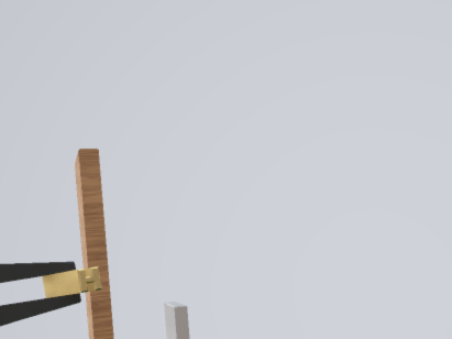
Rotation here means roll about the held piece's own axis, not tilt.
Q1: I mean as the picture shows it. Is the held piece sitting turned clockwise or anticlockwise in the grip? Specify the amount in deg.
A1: 0.0°
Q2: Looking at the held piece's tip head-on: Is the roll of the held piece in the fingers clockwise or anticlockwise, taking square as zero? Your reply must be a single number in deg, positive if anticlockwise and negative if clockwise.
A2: 0.0
